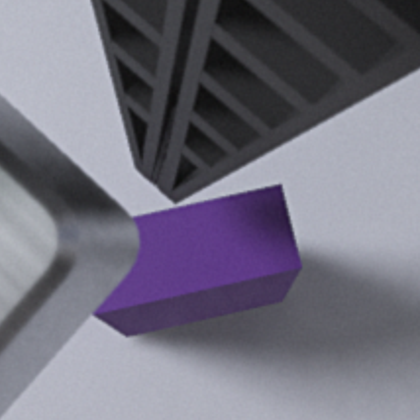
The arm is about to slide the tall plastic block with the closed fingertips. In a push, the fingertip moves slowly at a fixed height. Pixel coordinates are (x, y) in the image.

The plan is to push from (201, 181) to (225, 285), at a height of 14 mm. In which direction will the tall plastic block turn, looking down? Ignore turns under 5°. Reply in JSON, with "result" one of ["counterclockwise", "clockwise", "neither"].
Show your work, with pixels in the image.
In the image, it goes mostly down.
The center of mass is at (193, 270). Projected to the push's height, it's at (196, 281).
The push's line passes right of the center of mass.
Pushing down, right of the center of mass, turns it clockwise.
Answer: {"result": "clockwise"}
